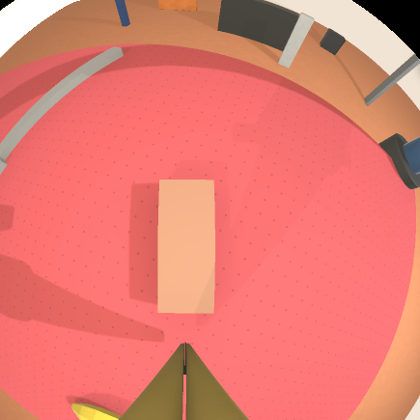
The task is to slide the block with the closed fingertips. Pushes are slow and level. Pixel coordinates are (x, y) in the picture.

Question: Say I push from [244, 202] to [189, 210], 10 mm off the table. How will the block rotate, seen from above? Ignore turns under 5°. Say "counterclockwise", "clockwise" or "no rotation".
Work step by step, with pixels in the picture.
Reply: In the picture, it goes mostly left.
The center of mass is at [186, 245].
The push's line passes above the center of mass.
Pushing left, above the center of mass, turns it counterclockwise.
Answer: counterclockwise
